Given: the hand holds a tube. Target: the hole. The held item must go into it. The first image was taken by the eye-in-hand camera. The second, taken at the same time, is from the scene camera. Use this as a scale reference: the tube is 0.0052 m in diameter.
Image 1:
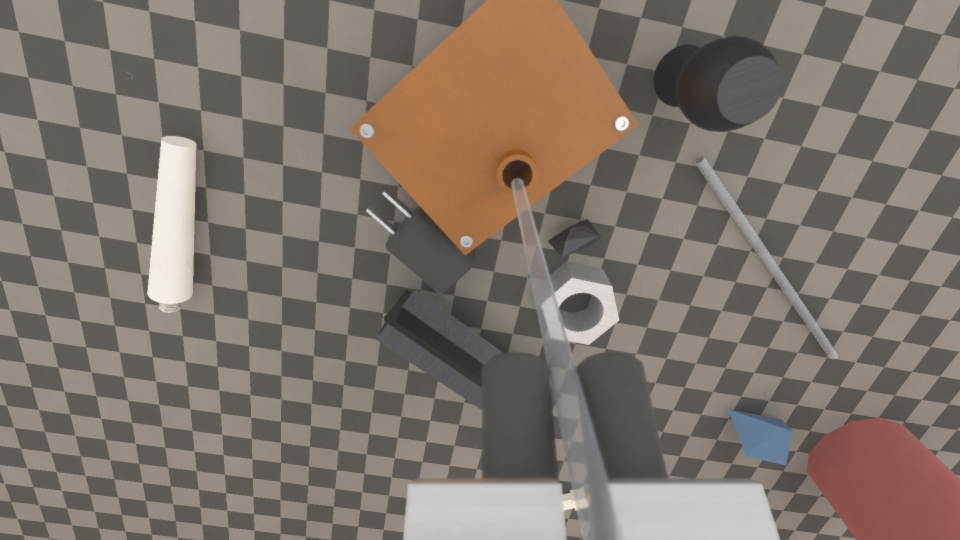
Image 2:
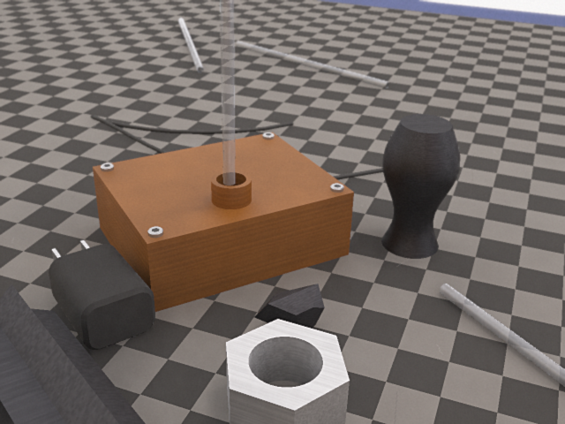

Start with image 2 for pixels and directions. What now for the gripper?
Move the tube 3.7 mm to the far side. Then guide it straight in.
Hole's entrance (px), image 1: (517, 175)
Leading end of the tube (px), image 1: (517, 184)
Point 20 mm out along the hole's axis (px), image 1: (520, 189)
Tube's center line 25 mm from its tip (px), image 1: (522, 203)
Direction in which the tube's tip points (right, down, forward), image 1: [0.00, -0.45, 0.90]
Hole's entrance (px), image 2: (231, 179)
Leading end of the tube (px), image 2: (229, 182)
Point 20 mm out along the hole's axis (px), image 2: (230, 135)
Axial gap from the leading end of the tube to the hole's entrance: 0.2 mm
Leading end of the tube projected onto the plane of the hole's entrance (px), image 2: (229, 183)
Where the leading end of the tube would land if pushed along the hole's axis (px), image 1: (517, 183)

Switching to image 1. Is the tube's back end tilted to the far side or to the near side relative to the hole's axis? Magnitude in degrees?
0 degrees

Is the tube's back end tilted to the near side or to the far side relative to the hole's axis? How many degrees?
0 degrees
